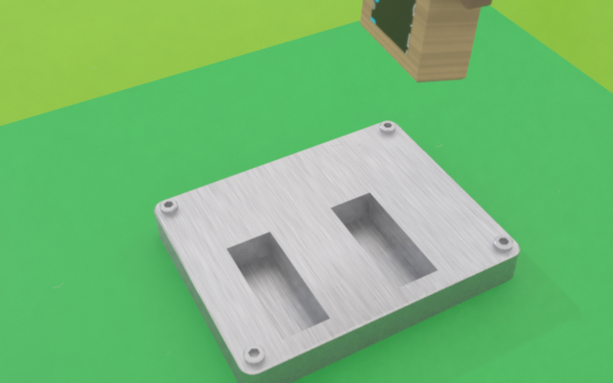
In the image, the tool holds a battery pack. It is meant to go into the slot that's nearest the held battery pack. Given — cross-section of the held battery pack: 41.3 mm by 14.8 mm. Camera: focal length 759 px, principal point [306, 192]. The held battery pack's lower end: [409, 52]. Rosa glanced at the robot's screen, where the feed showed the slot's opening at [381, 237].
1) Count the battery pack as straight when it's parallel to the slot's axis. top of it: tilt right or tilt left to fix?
left
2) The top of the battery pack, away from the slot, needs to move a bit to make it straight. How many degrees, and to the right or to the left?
5° to the left
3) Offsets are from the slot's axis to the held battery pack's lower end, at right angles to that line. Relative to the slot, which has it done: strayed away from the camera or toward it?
away
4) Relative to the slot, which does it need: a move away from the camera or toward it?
toward
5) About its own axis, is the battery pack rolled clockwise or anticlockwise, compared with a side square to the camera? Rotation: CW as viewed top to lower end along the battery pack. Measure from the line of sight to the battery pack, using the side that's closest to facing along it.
Anticlockwise
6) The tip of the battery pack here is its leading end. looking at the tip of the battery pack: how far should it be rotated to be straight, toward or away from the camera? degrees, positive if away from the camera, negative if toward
+11°
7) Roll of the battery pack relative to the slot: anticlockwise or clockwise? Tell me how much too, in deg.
10 deg clockwise
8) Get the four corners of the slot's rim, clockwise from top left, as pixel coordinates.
[330, 207], [369, 192], [438, 270], [395, 289]
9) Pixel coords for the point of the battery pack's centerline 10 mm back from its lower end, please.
[414, 18]
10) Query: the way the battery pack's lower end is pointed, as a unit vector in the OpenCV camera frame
[-0.08, 0.83, 0.55]
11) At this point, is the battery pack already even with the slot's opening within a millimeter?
No
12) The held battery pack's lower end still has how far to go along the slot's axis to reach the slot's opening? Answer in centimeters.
7.04 cm
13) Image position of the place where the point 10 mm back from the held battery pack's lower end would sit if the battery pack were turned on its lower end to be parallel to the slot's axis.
[411, 21]
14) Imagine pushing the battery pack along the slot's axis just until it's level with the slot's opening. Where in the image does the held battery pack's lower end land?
[395, 223]
